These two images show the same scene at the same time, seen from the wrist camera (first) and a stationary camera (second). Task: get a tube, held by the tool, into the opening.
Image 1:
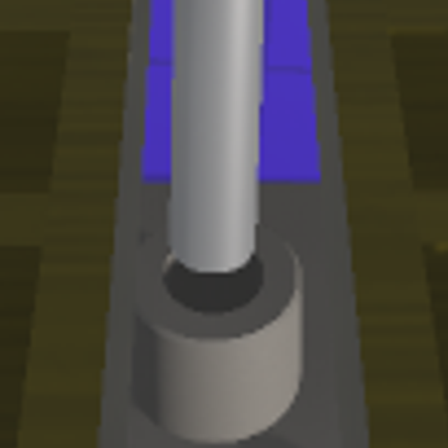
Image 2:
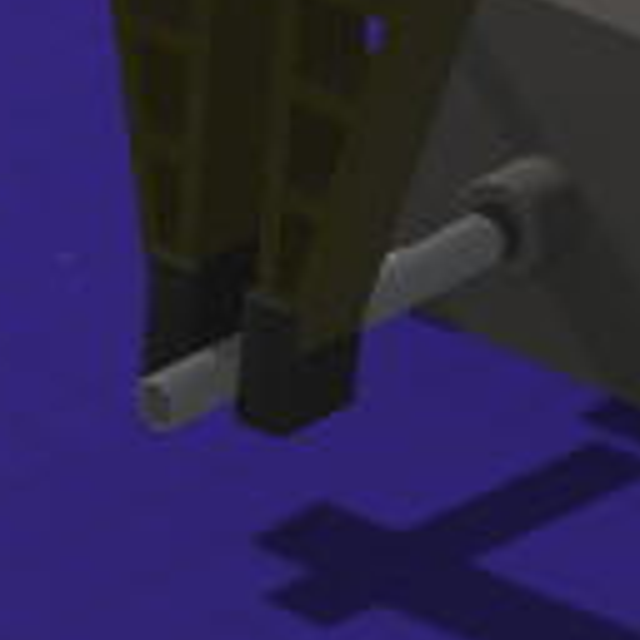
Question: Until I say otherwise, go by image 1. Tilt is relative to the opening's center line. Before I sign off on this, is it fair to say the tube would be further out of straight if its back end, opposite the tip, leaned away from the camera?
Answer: Yes

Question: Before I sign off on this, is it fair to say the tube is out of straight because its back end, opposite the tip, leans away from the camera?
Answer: Yes
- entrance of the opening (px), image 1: (213, 273)
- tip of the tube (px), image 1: (212, 241)
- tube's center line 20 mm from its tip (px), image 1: (217, 47)
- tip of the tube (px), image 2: (482, 240)
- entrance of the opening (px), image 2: (497, 232)
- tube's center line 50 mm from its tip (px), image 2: (245, 361)
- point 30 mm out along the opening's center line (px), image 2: (364, 297)
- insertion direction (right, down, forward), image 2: [0.60, -0.37, 0.71]
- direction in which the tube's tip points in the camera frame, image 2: [0.63, -0.40, 0.67]
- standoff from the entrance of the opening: 3.7 mm
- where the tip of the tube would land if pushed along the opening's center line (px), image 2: (497, 232)
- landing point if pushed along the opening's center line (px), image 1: (212, 274)
